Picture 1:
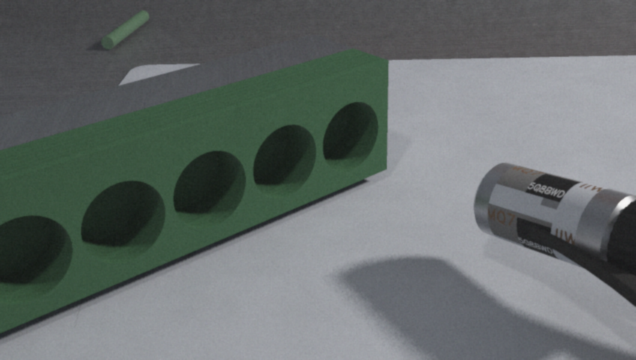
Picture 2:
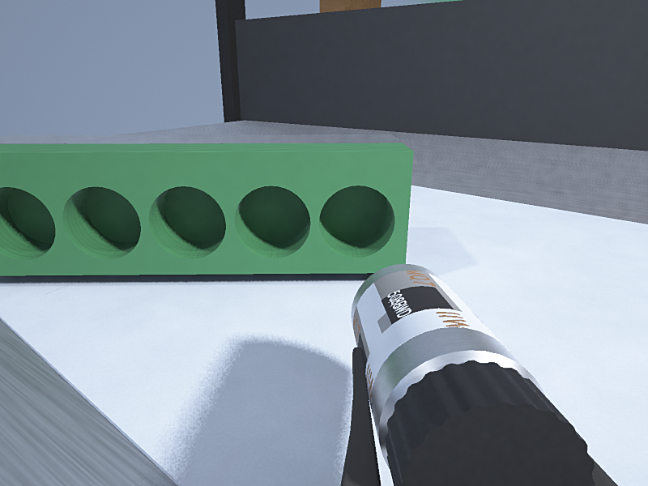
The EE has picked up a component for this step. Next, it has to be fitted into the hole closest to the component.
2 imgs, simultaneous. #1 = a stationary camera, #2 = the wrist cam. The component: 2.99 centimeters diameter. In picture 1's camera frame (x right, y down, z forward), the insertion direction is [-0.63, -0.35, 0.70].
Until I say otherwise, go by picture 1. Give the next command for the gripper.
Swing the component's rear end 7 degrees down in the image and 4 degrees away from the camera, pivoting on its leading end. Move the component 0.27 cm down in the image and 0.48 cm toward the camera. Then guide it straight in.
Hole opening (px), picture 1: [351, 137]
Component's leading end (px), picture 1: [494, 197]
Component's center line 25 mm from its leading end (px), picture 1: [547, 213]
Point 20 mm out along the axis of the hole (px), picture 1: [379, 150]
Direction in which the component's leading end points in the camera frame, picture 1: [-0.62, -0.23, 0.75]
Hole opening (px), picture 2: [356, 222]
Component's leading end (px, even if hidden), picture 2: [401, 310]
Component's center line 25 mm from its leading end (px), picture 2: [421, 349]
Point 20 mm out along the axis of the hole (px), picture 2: [361, 237]
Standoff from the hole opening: 8.20 cm
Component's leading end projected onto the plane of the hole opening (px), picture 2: [368, 223]
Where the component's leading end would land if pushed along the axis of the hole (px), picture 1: [359, 135]
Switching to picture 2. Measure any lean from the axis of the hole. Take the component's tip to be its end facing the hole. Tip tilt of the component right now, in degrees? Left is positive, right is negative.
+3°
